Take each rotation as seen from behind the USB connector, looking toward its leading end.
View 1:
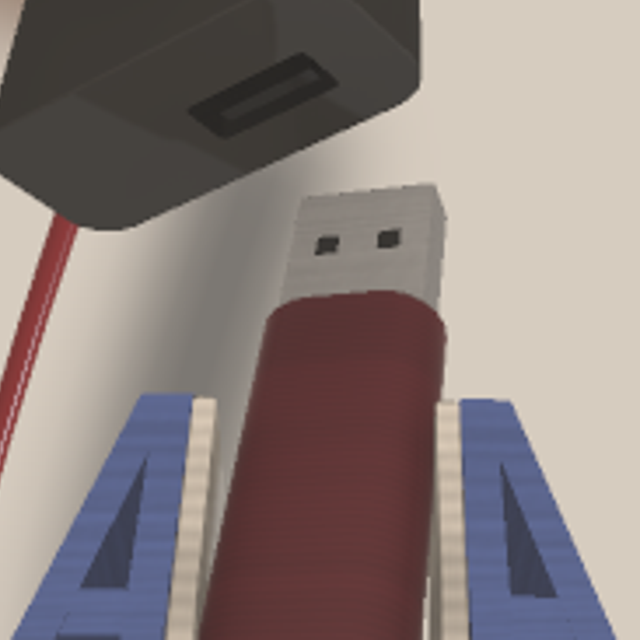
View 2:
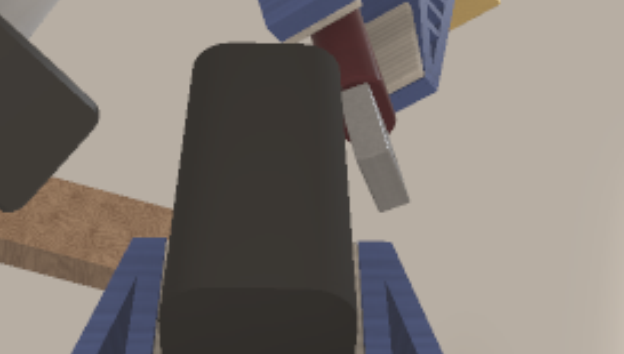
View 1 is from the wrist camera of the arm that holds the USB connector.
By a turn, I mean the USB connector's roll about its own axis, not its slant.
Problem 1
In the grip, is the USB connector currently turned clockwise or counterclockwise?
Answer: Counterclockwise

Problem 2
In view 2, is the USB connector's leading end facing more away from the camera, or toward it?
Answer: Toward
